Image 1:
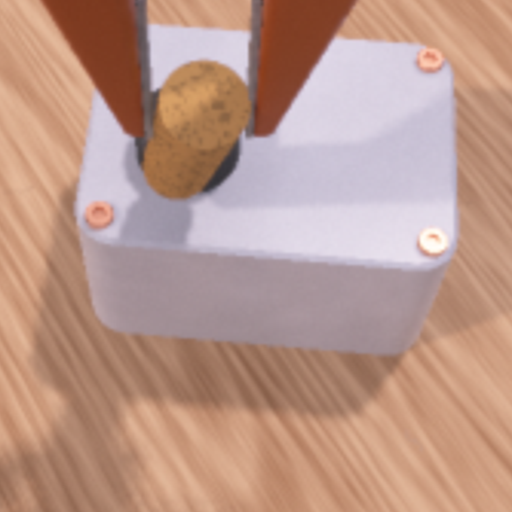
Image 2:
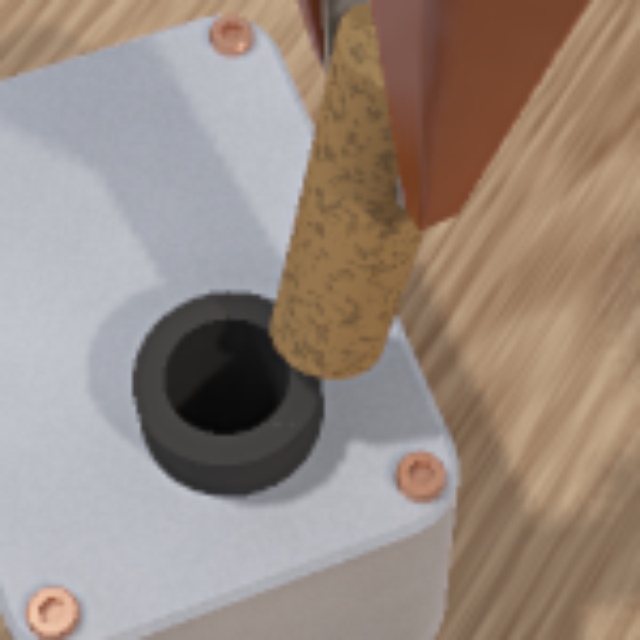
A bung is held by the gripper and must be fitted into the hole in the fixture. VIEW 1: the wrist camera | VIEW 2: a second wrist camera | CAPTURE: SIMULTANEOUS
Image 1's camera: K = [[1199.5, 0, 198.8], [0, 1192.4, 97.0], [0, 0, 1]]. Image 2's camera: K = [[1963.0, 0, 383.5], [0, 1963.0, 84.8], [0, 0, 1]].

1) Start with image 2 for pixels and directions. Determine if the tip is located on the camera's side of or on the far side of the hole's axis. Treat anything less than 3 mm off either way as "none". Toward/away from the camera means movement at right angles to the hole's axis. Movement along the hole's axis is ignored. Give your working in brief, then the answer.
Image 2: tip at (327, 333), hole at (227, 375)
Image 1: tip at (176, 166), hole at (187, 125)
Let g be the gap along the axis, d the offset away from image 2's camera, and s the offset to the right in image 2
s ≈ 11.8 mm
In image 2 it looks 3.0 mm out along the axis: 0.42 g + 0.9 d - 0.06 s = 3.0
In image 1 it looks -8.1 mm out along the axis: 0.52 g - 0.32 d - 0.8 s = -8.1
Solving: g = 4.0 mm, d = 2.3 mm
Final answer: none

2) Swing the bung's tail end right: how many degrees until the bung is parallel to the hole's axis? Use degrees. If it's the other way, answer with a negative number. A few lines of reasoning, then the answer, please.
Tip at (327, 333)
30 mm back along its center line: (380, 150)
If it were straight, that would be at (323, 201)
The difference has a component of 64.0 px right
At about 9.77 px/mm, that's 64.0 / 9.77 = 6.6 mm
Its tail end leans asin(6.6 / 30) = 13° that way, so its tip points left
Final answer: -13

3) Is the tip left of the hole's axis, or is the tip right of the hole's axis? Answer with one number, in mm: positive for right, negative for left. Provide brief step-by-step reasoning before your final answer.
Tip at (327, 333), hole at (227, 375)
Gap along the axis ≈ 3.9 mm
Pushed straight in, it lands at (328, 348)
Its miss has a component of 103.2 px right
Scale that way ≈ 8.72 px/mm
Offset = 103.2 / 8.72 = 11.8 mm
Final answer: 11.8

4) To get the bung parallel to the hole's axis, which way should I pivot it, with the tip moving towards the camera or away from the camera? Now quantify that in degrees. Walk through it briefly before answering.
Tip at (327, 333)
30 mm back along its center line: (380, 150)
If it were straight, that would be at (323, 201)
The difference has a component of 52.7 px away from the camera
At about 8.44 px/mm, that's 52.7 / 8.44 = 6.2 mm
Its tail end leans asin(6.2 / 30) = 12° that way, so its tip points towards the camera
Final answer: Away, 12°
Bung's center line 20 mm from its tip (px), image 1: (188, 141)
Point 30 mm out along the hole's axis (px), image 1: (186, 39)
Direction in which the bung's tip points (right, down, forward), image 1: [-0.12, 0.28, 0.95]
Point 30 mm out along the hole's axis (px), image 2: (209, 250)
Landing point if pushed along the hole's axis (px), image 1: (177, 176)
